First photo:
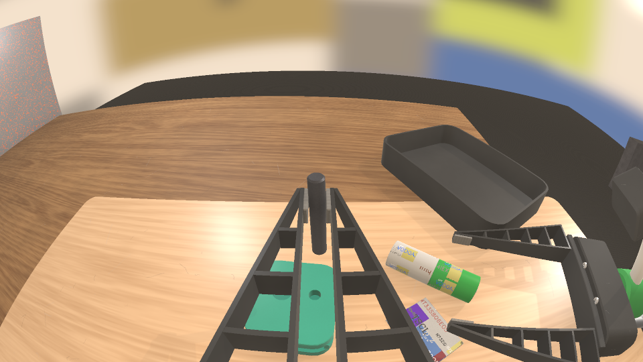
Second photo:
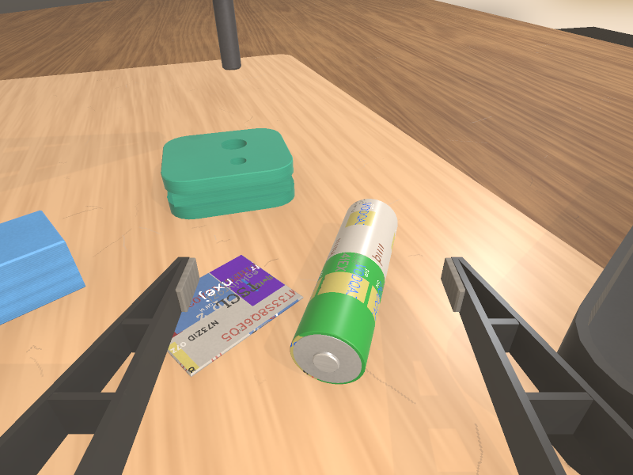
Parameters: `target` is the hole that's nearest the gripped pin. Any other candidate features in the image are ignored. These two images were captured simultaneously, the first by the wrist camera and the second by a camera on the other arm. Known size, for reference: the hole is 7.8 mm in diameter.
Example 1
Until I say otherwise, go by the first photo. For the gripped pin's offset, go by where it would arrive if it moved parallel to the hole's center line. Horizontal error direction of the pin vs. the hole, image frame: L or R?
R
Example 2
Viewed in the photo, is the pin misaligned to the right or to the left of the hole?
Right
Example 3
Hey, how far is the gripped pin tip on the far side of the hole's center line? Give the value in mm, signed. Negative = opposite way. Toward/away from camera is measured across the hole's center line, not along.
2.1
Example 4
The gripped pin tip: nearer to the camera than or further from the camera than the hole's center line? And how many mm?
further, 2.1 mm
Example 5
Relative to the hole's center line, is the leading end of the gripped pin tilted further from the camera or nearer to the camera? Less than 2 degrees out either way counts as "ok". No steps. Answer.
ok
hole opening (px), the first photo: x=314, y=294
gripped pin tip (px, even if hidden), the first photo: x=319, y=250
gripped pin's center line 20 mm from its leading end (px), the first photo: x=318, y=222
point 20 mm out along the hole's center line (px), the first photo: x=313, y=276
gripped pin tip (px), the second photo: x=232, y=68
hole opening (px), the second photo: x=238, y=161
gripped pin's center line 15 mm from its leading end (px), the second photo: x=226, y=26
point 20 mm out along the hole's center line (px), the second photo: x=232, y=118
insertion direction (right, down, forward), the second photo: [0.01, 0.81, 0.59]
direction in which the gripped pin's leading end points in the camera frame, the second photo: [0.02, 0.82, 0.57]
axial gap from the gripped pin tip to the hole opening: 41.1 mm
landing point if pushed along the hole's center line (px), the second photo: x=244, y=163
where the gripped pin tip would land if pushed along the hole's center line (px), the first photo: x=320, y=291
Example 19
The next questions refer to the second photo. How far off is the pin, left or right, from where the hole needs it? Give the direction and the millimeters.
2.8 mm right
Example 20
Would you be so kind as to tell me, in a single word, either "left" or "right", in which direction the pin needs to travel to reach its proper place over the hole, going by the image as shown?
left
